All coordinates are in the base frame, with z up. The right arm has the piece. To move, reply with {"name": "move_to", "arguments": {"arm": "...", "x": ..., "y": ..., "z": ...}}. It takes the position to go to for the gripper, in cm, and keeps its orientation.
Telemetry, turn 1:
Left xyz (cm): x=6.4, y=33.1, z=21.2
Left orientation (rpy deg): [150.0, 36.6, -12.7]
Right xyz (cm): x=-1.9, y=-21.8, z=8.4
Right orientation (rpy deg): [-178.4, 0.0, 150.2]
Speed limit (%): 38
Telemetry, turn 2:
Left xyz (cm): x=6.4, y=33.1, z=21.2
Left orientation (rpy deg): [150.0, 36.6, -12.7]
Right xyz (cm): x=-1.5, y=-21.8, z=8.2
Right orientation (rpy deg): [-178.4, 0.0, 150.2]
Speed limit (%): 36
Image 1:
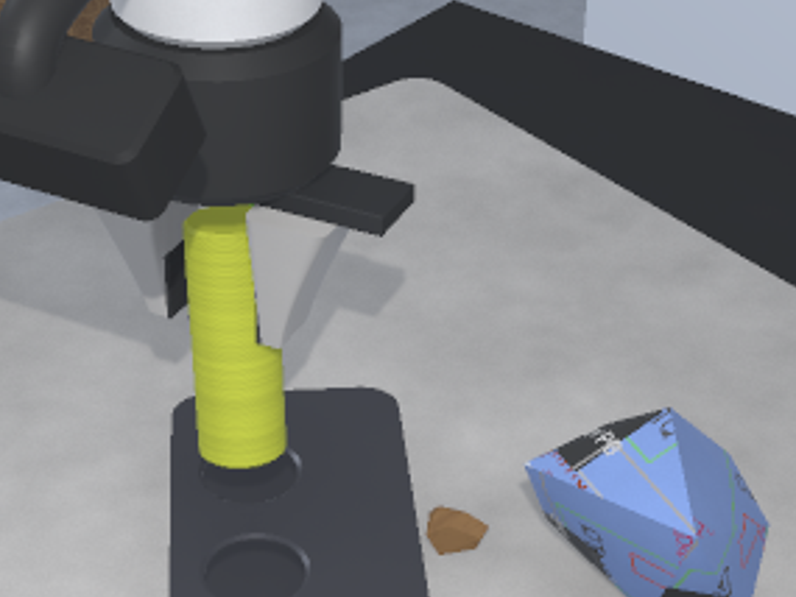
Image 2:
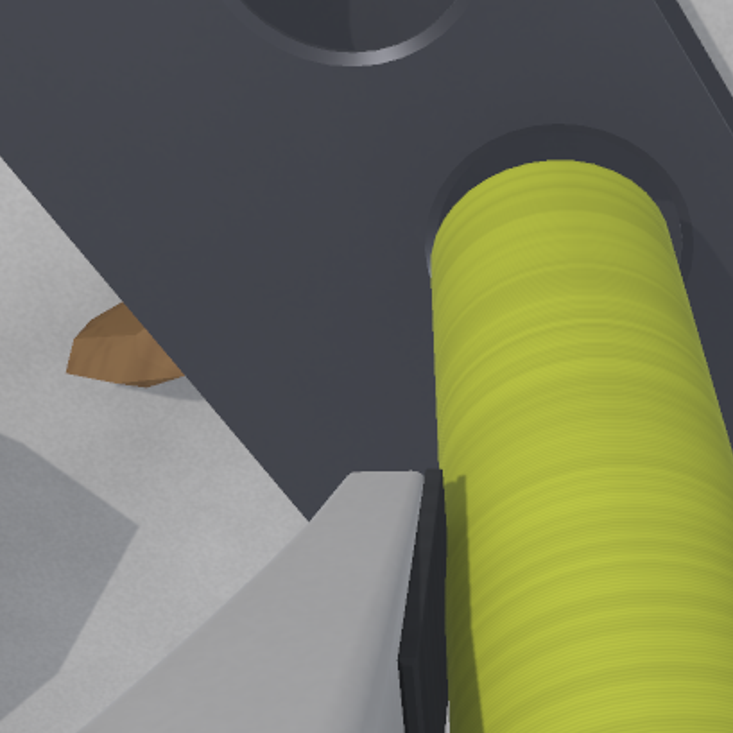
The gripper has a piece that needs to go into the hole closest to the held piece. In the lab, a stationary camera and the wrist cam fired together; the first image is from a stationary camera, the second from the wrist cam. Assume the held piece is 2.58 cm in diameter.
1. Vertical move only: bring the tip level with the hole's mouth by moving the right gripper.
{"name": "move_to", "arguments": {"arm": "right", "x": -1.5, "y": -21.8, "z": 7.0}}
